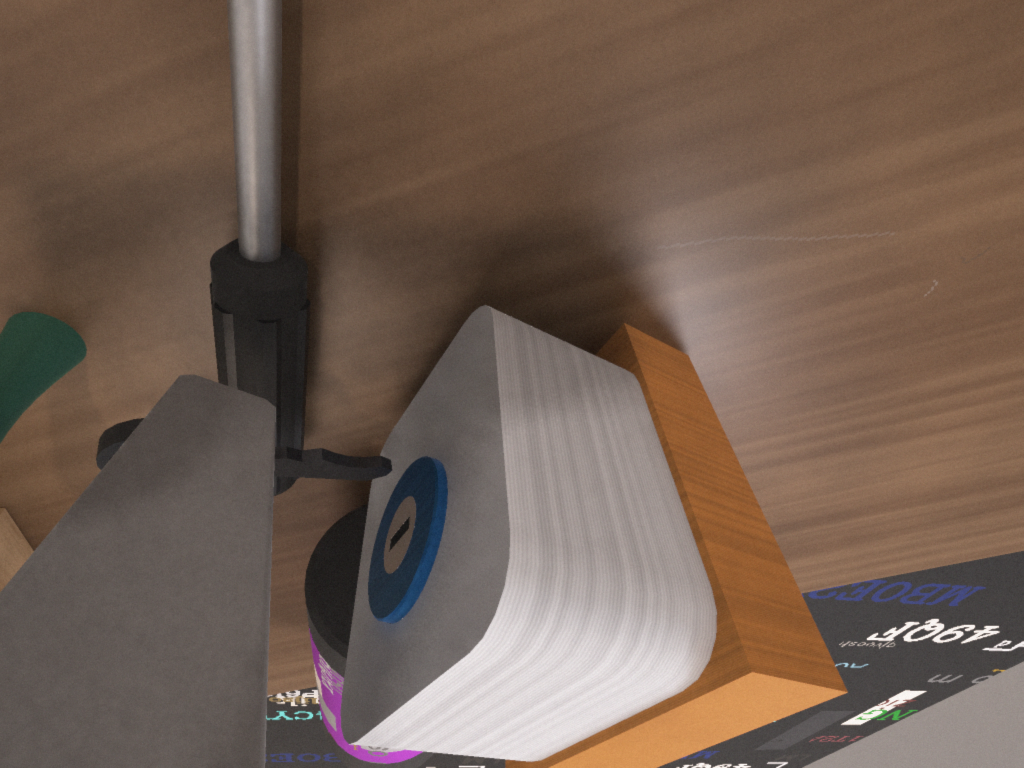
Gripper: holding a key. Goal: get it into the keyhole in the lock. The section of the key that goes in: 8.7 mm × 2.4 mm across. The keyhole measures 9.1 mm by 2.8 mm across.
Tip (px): (388, 467)
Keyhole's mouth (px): (399, 534)
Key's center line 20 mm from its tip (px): (291, 461)
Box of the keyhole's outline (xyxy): [389, 515, 410, 552]
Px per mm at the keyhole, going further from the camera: 1.6
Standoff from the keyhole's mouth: 3.6 mm
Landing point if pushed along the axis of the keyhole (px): (404, 472)
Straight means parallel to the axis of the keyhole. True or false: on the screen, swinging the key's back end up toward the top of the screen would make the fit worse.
False
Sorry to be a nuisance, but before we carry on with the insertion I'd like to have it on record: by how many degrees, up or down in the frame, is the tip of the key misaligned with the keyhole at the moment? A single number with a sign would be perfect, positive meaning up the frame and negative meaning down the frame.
+12°
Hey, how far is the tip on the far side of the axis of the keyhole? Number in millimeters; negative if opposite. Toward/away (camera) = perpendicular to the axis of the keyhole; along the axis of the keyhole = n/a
9.1
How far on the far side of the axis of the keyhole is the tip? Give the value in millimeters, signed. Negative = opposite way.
9.1
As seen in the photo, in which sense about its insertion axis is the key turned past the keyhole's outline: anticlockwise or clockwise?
clockwise
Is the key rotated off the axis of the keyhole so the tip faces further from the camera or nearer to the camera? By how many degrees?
12° further
